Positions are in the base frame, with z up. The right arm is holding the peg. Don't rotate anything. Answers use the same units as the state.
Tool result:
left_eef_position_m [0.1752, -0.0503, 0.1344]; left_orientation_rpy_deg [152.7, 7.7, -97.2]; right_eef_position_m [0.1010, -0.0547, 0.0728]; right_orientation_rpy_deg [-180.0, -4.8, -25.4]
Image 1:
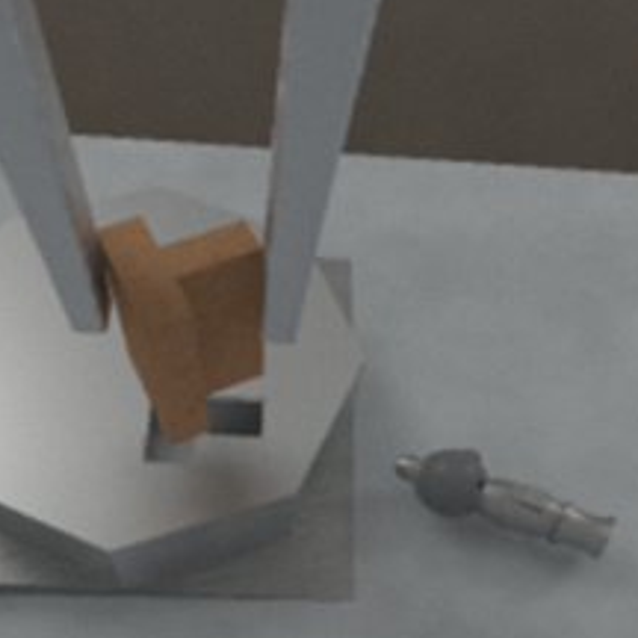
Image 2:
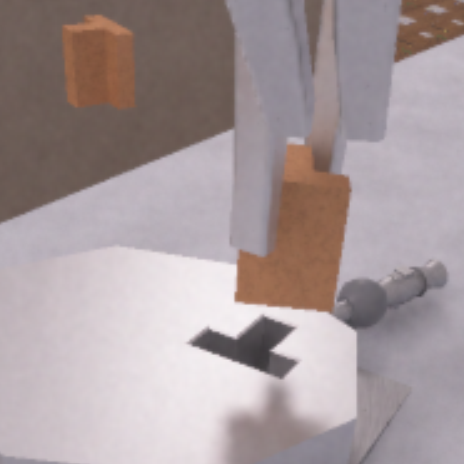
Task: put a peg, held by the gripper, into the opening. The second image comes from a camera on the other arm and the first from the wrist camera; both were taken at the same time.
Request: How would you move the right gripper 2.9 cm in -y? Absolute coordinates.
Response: [0.1010, -0.0837, 0.0728]
